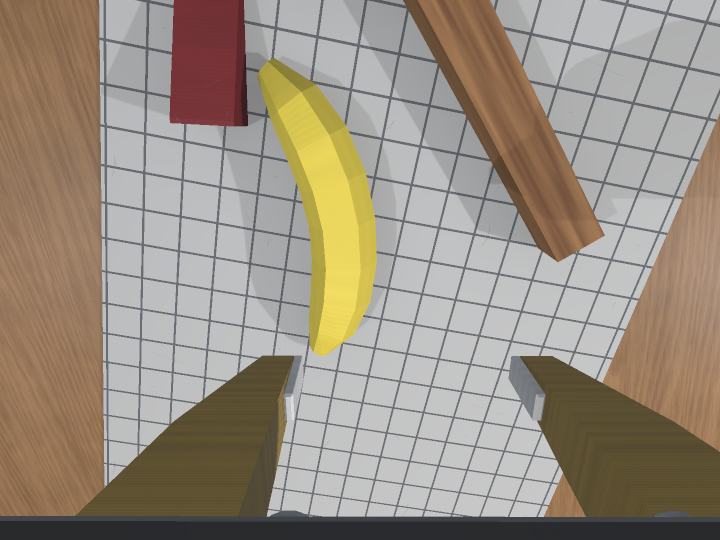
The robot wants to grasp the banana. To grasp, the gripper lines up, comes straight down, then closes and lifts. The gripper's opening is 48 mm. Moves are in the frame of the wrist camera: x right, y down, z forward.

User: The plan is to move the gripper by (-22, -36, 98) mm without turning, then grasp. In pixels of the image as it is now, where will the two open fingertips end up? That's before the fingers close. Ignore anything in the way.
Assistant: (283, 240) and (386, 240)

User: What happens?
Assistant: It's held firmly, and lifts cleanly.
